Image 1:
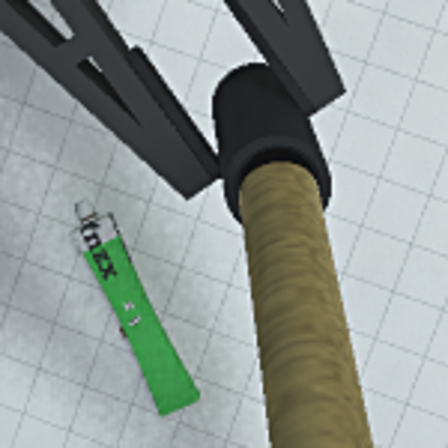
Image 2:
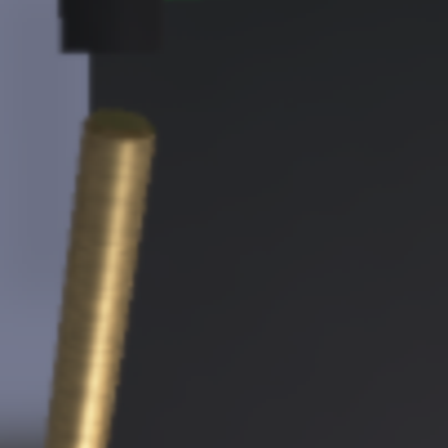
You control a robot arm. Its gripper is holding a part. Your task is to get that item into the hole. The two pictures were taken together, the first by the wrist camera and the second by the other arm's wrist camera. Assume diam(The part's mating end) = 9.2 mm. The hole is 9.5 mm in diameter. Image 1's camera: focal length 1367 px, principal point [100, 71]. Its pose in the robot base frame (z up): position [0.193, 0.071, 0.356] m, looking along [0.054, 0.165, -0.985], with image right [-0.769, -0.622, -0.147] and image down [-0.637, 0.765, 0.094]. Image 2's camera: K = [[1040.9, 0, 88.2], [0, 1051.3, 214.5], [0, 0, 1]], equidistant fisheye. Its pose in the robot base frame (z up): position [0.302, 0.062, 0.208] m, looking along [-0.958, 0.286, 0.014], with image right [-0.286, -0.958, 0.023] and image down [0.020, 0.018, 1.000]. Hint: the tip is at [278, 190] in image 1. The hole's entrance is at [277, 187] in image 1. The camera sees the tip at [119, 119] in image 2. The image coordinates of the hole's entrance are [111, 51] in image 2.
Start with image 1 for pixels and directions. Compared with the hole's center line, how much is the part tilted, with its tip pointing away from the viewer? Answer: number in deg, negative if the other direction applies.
-15

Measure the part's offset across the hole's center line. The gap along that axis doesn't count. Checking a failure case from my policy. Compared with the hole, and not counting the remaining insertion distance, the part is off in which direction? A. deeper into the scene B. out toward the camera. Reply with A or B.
B

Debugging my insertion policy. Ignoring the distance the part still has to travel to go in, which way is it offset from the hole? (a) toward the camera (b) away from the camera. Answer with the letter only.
a
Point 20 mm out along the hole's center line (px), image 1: [294, 249]
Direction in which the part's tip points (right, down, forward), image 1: [0.02, -0.50, 0.87]
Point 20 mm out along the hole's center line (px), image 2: [114, 208]
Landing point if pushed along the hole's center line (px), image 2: [118, 52]
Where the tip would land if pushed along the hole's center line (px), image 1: [271, 167]
